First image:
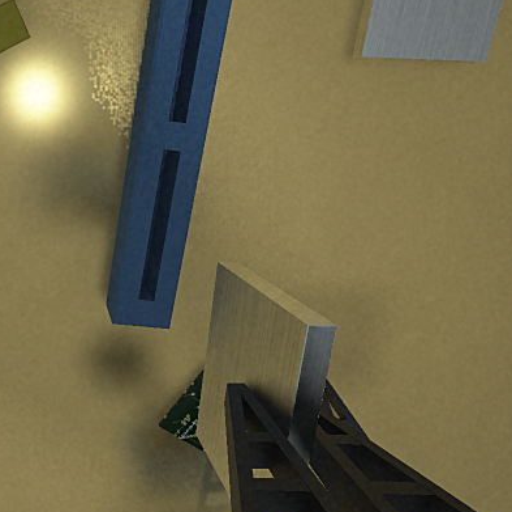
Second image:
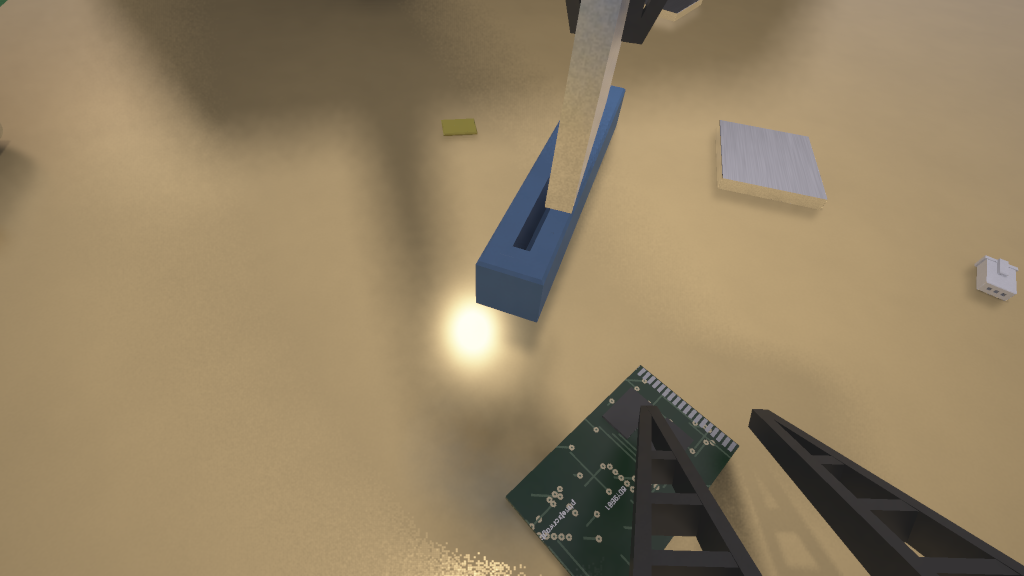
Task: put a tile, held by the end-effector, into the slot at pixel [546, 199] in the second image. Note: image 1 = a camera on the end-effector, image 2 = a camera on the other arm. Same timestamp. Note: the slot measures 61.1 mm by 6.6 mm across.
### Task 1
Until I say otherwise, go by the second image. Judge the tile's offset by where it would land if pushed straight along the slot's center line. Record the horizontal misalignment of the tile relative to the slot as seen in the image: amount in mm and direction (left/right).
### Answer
8.1 mm right
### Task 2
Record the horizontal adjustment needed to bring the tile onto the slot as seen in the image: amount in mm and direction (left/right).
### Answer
8.1 mm left
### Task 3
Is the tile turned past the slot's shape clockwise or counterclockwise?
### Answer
counterclockwise
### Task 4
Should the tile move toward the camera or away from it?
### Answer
away
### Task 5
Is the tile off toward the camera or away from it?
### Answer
toward
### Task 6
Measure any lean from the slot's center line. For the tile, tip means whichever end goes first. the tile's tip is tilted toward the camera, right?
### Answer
yes
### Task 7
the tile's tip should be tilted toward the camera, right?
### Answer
no
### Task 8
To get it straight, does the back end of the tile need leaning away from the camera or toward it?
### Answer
Toward the camera
